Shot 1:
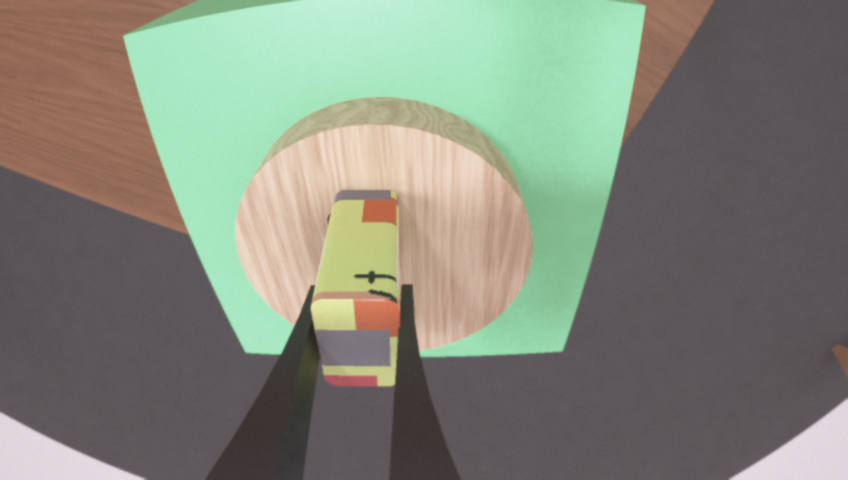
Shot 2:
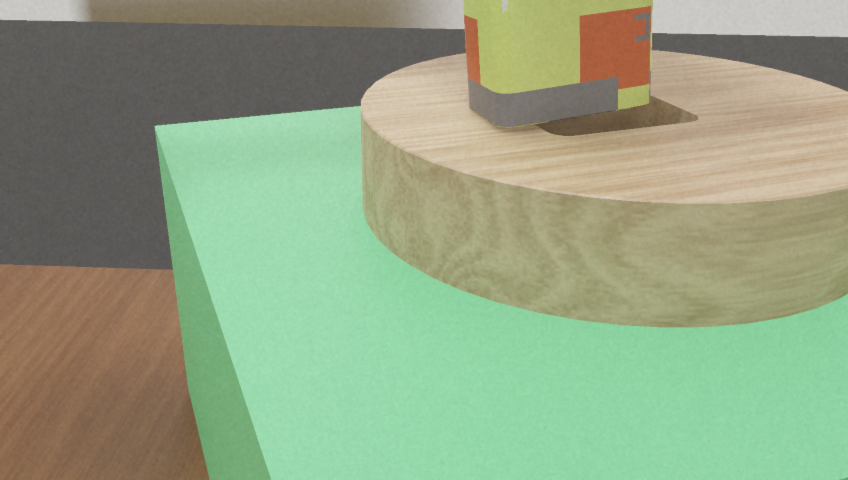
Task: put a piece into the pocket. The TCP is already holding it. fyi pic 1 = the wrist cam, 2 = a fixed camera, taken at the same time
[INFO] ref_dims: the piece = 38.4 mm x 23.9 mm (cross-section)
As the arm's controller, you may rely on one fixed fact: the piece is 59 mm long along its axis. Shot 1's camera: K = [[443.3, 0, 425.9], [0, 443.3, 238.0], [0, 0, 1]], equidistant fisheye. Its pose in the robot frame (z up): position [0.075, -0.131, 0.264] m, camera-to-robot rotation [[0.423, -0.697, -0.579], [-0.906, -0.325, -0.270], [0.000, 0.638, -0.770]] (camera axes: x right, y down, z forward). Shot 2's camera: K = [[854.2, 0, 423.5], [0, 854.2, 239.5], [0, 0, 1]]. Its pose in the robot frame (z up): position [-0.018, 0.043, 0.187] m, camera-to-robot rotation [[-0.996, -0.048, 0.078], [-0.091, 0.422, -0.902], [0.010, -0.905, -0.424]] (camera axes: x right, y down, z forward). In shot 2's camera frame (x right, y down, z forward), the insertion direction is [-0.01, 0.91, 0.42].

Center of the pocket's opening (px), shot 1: x=363, y=249
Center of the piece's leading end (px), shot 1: x=367, y=232
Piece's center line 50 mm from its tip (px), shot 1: x=360, y=326
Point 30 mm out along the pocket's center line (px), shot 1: x=354, y=304
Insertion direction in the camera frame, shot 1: [0.00, -0.64, 0.77]
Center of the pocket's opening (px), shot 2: x=604, y=113
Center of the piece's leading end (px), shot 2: x=558, y=105
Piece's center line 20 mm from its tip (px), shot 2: x=556, y=19
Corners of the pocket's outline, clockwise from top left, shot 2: x=505, y=106, x=644, y=92, x=707, y=120, x=556, y=137
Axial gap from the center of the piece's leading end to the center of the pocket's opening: 2.1 mm
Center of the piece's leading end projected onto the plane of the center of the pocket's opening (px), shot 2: x=557, y=113
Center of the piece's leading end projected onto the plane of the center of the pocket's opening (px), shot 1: x=368, y=229
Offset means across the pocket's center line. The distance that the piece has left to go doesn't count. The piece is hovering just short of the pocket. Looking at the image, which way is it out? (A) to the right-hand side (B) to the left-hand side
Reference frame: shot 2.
B
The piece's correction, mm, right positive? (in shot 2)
10.9 mm
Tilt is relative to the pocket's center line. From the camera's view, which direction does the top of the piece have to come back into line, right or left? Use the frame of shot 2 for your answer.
Right
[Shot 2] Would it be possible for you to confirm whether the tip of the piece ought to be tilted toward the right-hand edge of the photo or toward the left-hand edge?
It ought to be tilted toward the left-hand edge.
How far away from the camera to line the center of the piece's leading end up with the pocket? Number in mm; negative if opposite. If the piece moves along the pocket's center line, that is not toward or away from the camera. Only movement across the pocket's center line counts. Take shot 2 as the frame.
2.9
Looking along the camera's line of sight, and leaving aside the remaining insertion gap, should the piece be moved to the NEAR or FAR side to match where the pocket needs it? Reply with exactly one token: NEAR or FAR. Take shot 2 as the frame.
FAR
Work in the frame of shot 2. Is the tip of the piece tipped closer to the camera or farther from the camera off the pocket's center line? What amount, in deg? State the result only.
Closer, 1 deg
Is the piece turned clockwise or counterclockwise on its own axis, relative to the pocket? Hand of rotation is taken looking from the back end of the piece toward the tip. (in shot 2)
Clockwise
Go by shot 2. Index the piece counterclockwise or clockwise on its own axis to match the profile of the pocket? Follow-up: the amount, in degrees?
Counterclockwise, 4 deg
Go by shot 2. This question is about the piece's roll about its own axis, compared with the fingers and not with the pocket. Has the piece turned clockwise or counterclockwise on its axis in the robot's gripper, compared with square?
Clockwise
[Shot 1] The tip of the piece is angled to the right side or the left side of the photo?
It is angled to the left side.
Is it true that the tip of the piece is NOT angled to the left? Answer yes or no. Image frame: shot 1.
no
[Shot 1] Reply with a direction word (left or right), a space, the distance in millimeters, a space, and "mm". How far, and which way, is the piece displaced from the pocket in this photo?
right 0.7 mm
